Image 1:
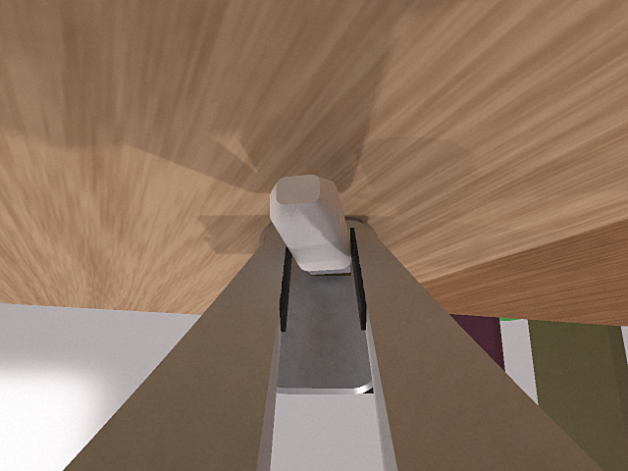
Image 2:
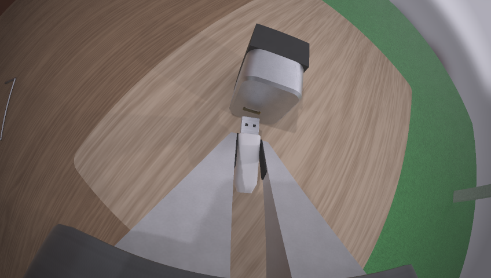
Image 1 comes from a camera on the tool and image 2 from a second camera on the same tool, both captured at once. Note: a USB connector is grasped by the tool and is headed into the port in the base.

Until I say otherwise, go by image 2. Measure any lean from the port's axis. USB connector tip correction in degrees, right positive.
7
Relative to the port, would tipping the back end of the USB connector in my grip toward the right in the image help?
No
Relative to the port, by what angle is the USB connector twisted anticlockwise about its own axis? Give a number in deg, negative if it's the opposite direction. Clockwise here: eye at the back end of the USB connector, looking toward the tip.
1
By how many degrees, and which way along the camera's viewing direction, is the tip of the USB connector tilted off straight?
6° toward the camera
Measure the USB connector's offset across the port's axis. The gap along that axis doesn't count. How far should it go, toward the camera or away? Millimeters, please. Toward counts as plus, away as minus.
-1.2 mm
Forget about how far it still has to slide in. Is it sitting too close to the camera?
Yes
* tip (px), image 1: (330, 266)
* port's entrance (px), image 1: (330, 267)
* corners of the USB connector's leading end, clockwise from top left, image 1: (310, 260), (350, 258), (351, 272), (310, 275)
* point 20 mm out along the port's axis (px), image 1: (331, 250)
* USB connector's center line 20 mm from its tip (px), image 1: (320, 242)
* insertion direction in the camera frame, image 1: [0.02, 0.29, 0.96]
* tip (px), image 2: (250, 118)
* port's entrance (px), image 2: (251, 110)
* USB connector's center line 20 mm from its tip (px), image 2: (248, 147)
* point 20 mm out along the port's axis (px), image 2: (245, 137)
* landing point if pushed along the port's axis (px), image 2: (252, 110)
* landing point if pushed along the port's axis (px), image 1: (330, 271)
